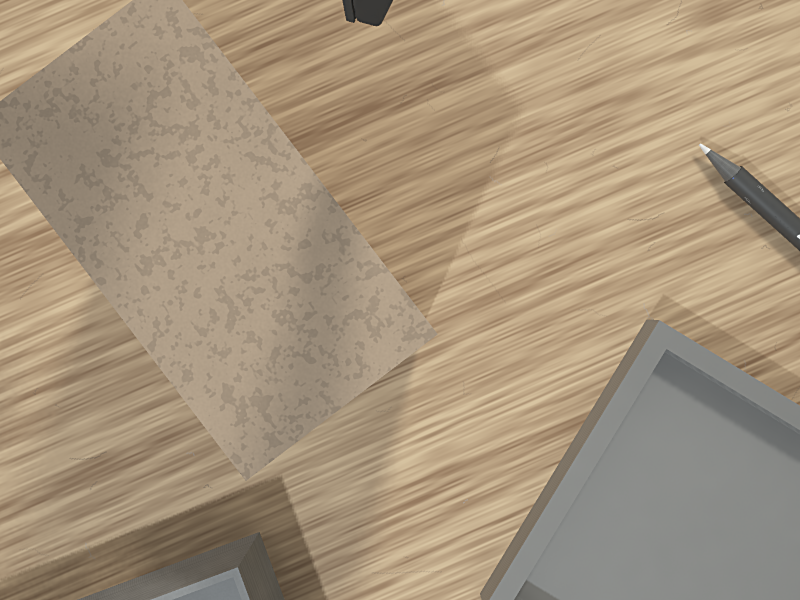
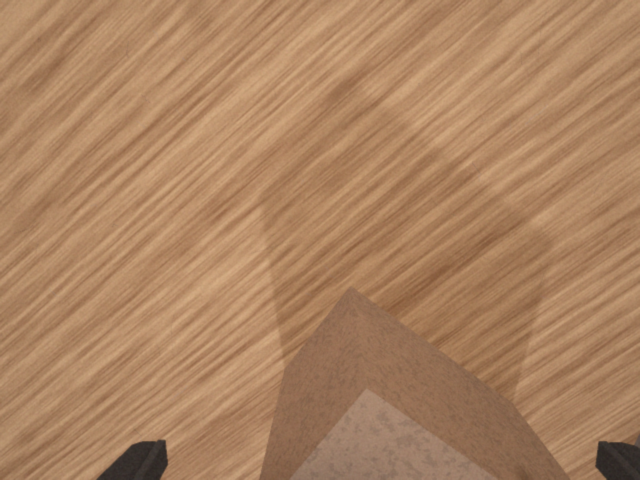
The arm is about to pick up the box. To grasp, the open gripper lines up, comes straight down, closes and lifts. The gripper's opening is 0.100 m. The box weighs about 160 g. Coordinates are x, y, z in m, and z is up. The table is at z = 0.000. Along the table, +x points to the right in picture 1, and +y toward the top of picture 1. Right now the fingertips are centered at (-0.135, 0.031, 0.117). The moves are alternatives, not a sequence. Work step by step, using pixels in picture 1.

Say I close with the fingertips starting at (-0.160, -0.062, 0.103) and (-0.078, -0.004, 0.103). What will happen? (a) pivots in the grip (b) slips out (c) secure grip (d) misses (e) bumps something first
Open fingertips: (49, 364) and (389, 124)
Their height above the table: 0.103 m
Way in: clear.
Between the pads: nothing. They close 0.007 m short of it.
Answer: d

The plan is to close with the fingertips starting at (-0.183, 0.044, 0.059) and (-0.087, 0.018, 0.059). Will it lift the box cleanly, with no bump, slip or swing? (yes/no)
Open fingertips: (47, 4) and (363, 89)
Their height above the table: 0.059 m
Way in: clear.
The fingers overlap it by 0.037 m from their tips.
They meet a corner or a slope.
That's too steep for friction to hold.
Answer: no
